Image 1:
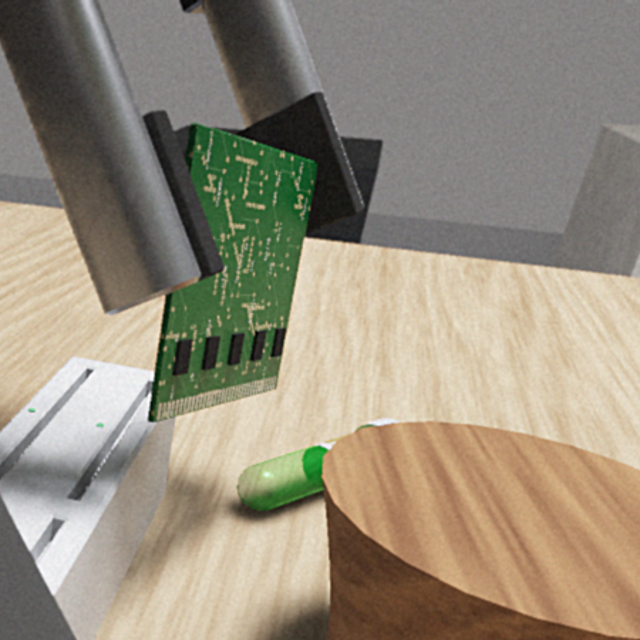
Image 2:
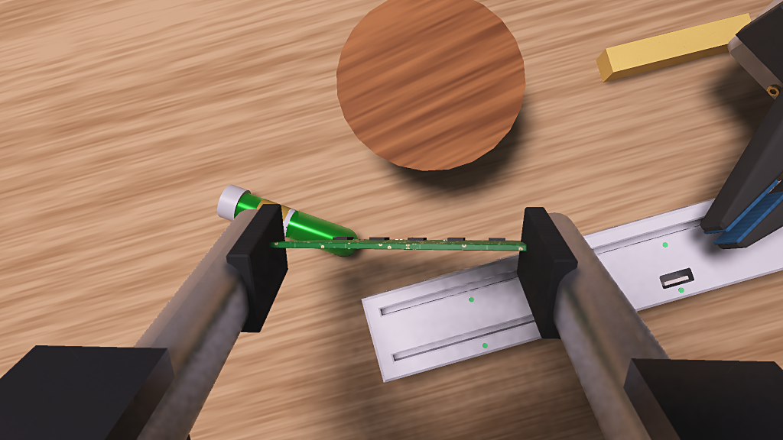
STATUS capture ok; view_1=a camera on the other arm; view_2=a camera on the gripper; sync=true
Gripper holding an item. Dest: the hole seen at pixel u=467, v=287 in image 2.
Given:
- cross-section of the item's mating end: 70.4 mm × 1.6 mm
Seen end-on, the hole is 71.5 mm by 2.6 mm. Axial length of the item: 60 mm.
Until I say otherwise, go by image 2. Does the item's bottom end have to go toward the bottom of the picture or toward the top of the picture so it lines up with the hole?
down
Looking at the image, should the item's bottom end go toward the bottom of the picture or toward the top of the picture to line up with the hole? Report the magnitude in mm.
down, 18 mm
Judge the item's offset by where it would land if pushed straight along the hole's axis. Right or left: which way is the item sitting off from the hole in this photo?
left
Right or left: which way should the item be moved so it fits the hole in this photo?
right
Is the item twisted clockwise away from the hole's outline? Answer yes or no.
Yes
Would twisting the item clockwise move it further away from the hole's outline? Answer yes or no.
Yes
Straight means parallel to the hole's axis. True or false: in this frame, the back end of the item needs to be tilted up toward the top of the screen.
True
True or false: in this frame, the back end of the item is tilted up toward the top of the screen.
False
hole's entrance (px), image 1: (118, 429)
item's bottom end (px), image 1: (219, 403)
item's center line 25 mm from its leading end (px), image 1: (237, 301)
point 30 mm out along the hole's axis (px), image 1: (132, 314)
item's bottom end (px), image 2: (425, 241)
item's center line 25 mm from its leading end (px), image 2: (413, 243)
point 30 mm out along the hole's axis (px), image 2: (479, 289)
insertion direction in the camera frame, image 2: [0.03, 0.12, 0.99]
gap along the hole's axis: 7 mm
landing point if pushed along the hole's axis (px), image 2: (425, 243)
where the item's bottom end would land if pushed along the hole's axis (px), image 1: (215, 429)
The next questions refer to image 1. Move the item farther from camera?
No
